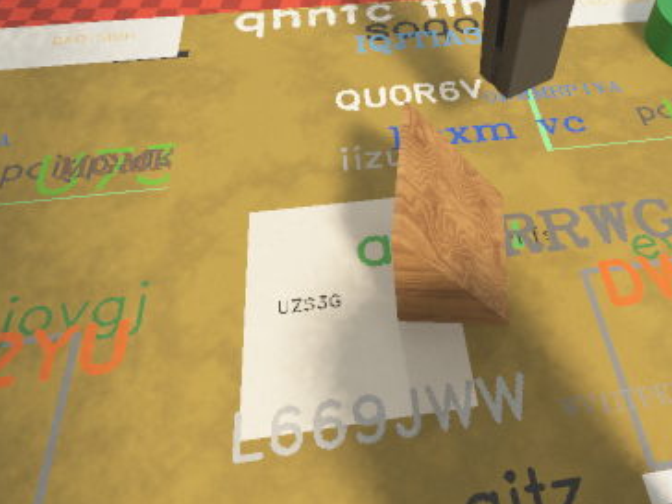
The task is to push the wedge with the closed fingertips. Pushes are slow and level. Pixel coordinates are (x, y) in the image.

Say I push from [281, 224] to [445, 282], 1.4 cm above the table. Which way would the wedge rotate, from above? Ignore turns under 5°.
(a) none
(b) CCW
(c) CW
b
